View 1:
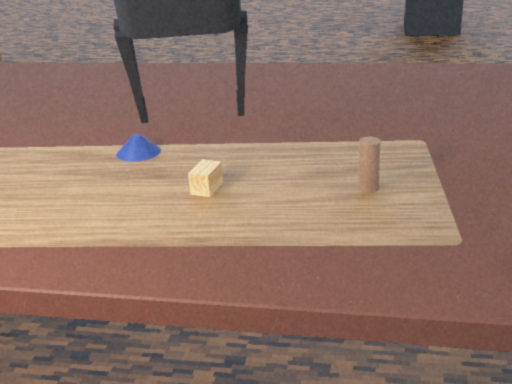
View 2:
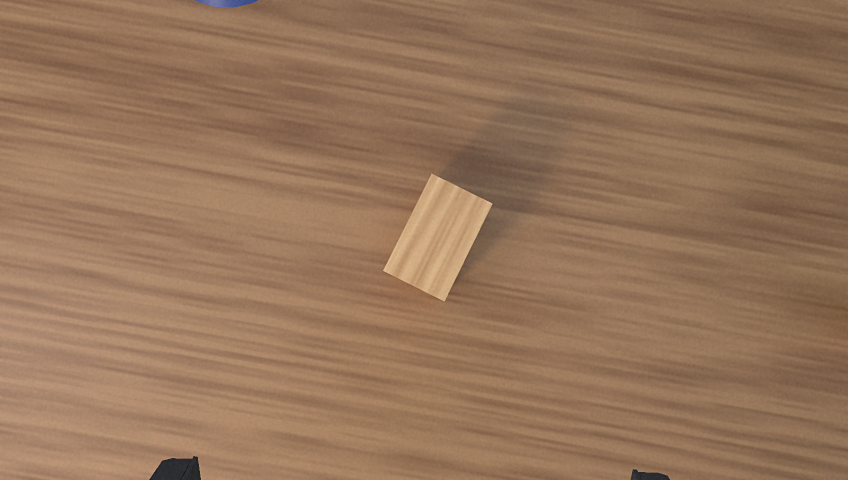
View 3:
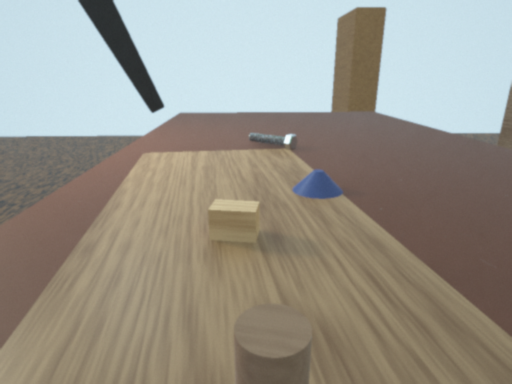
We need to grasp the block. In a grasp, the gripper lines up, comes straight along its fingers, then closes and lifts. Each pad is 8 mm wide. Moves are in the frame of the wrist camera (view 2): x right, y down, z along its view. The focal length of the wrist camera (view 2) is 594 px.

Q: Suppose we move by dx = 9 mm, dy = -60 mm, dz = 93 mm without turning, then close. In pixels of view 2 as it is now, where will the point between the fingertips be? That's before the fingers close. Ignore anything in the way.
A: [444, 207]

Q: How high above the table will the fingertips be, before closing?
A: 15 mm

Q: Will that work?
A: Yes.
